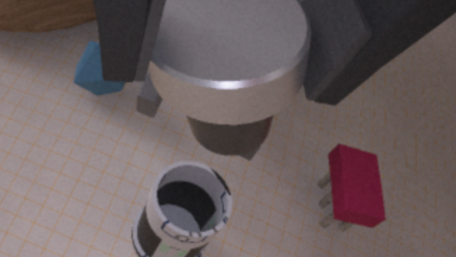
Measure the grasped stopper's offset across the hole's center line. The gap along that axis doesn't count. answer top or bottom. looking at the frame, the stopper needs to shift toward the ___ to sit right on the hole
bottom

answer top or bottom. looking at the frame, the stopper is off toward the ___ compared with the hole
top

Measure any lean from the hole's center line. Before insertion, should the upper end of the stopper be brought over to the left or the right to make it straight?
right

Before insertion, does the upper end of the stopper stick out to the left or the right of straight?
left

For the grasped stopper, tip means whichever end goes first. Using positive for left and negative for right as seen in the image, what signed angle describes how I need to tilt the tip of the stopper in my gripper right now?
19°
